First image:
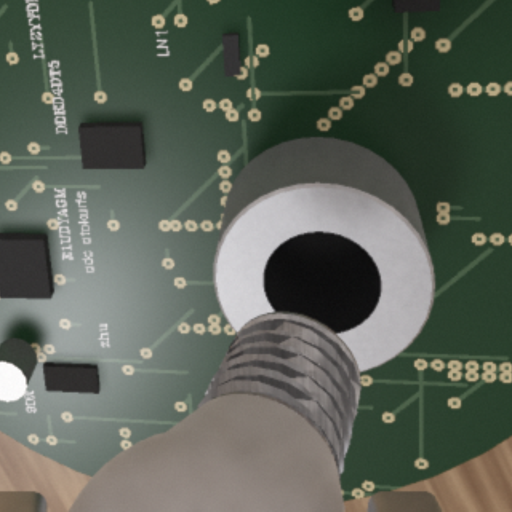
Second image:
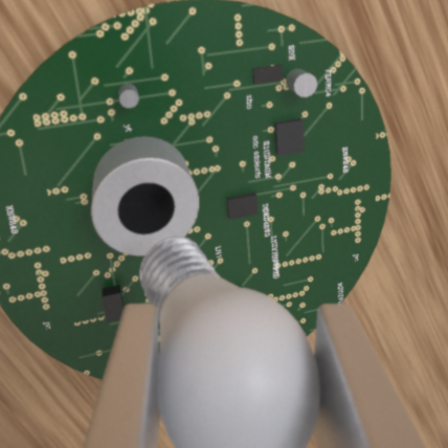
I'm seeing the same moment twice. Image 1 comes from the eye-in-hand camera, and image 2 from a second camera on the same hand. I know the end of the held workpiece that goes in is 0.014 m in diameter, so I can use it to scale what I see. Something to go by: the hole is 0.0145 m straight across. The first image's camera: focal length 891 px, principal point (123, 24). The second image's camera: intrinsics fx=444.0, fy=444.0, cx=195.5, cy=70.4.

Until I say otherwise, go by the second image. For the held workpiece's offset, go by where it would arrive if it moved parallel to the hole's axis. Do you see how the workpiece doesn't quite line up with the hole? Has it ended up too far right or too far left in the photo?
It's ended up too far right.
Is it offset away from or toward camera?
Away
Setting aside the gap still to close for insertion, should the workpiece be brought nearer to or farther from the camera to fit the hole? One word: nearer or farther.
nearer
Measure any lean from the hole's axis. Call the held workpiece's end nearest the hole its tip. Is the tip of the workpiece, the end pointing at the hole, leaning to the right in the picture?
No
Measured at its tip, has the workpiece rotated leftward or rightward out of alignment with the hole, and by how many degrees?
Leftward, 12°
